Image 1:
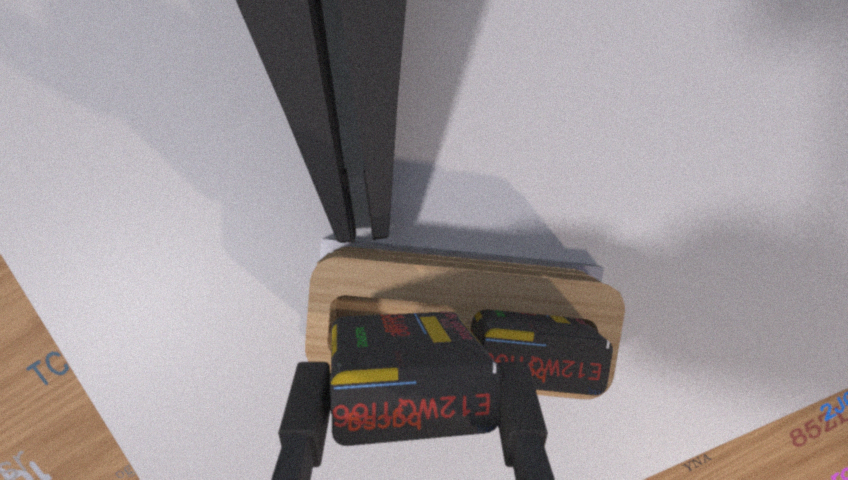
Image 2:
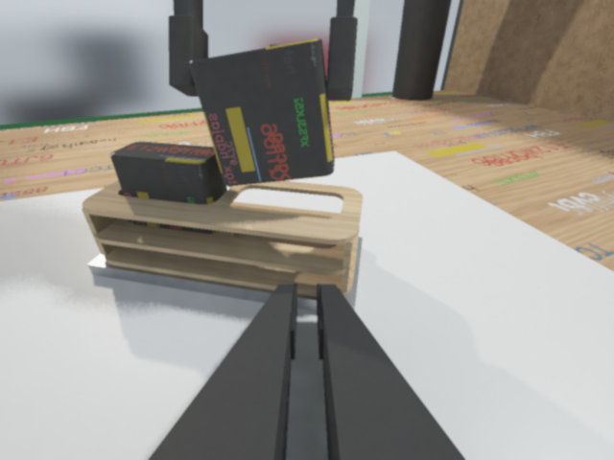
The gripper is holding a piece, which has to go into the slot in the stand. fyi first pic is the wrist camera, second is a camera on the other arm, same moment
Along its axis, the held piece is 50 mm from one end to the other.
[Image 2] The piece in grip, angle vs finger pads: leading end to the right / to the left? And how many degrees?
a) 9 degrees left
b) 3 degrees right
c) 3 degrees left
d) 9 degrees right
d
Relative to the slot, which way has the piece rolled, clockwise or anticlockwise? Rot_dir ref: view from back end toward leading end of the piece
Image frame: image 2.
anticlockwise
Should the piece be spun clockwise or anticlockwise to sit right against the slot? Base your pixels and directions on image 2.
clockwise
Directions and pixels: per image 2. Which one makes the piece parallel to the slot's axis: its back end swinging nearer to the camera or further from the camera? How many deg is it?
nearer, 4 degrees
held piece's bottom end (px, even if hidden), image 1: (396, 341)
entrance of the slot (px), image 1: (392, 331)
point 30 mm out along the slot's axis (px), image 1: (388, 357)
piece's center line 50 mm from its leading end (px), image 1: (418, 404)
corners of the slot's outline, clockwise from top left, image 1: (330, 293), (459, 306), (452, 367), (325, 355)
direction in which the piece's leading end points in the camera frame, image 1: [-0.16, -0.16, 0.97]
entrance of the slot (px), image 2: (287, 200)
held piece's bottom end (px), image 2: (280, 172)
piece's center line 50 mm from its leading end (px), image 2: (256, 50)
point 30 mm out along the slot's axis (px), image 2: (285, 139)
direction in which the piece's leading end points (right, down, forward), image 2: [0.15, 0.86, 0.49]
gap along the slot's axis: 0.0144 m
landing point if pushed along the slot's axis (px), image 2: (282, 200)
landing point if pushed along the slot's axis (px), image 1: (397, 329)
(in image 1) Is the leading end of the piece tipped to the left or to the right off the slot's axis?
left
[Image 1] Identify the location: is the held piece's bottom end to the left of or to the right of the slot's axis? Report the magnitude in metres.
right, 0.0023 m
